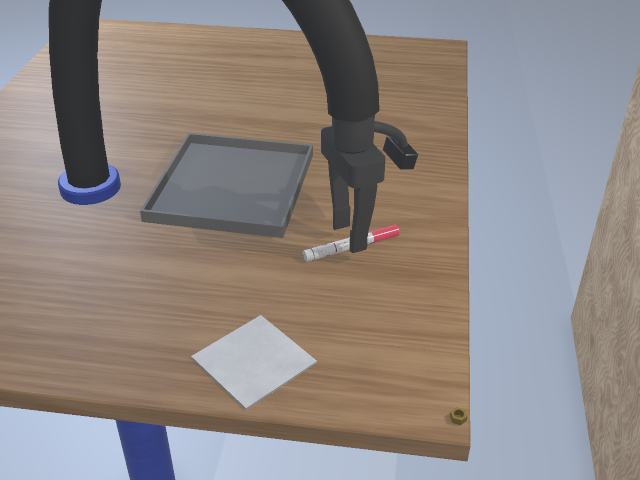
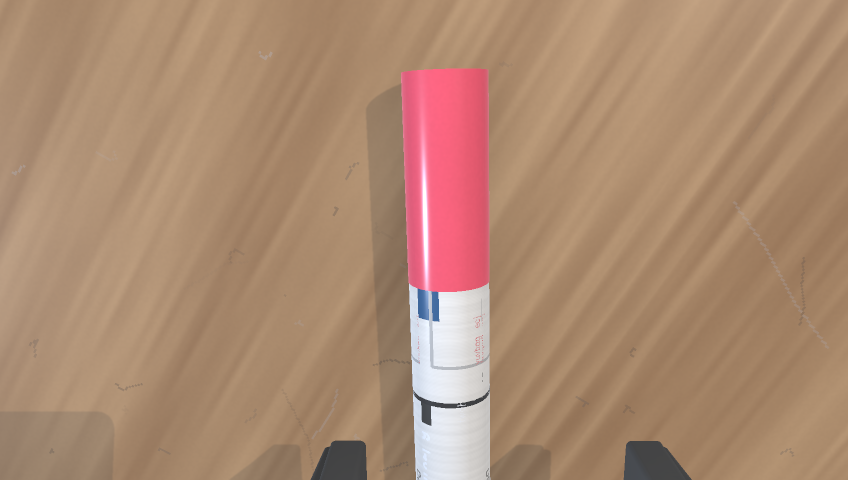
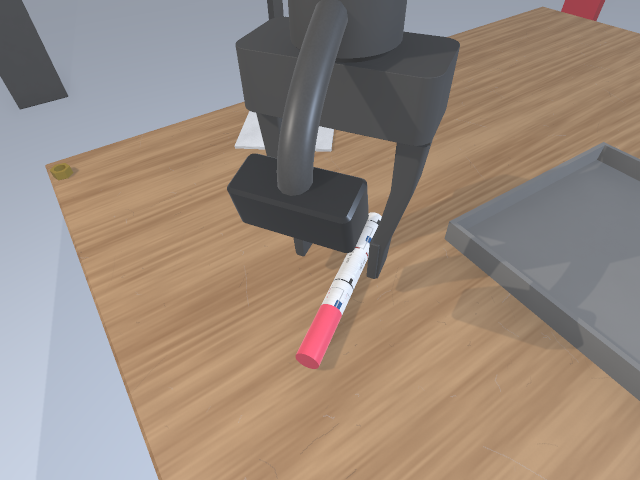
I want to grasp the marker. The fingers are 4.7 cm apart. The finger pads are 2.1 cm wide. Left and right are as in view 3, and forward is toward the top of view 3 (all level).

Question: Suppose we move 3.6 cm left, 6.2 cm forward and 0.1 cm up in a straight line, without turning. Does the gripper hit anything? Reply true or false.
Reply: false
